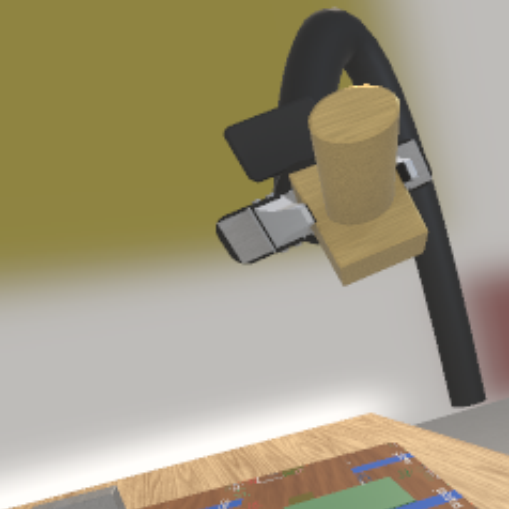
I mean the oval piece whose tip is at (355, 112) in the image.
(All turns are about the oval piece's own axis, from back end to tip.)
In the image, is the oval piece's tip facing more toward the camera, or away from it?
Toward
